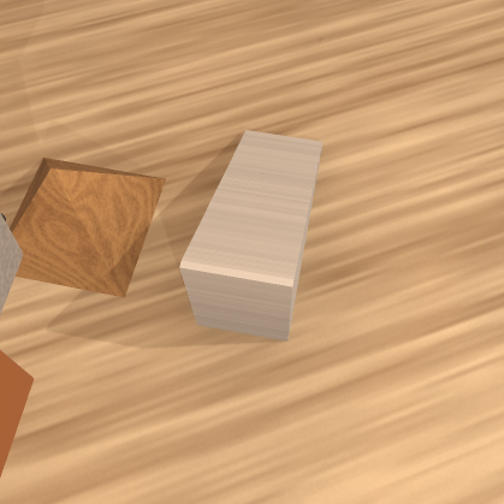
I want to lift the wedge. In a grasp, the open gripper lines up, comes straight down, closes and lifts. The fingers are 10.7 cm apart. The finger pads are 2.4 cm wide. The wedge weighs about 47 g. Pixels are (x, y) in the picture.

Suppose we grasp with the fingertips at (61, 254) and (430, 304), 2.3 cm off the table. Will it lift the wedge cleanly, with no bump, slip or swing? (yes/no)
yes
